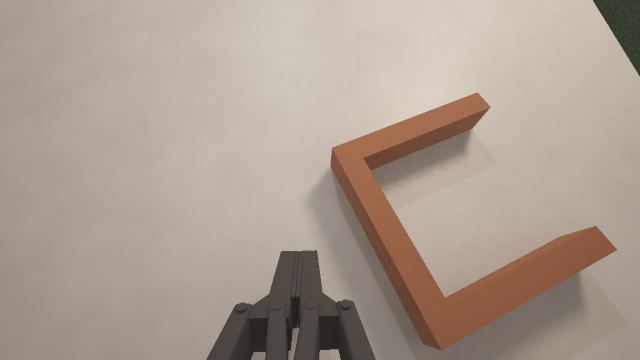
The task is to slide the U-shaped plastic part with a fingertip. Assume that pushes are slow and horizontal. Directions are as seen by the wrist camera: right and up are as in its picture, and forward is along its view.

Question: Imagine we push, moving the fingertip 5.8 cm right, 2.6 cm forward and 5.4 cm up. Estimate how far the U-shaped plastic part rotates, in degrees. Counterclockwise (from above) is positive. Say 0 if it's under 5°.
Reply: -20
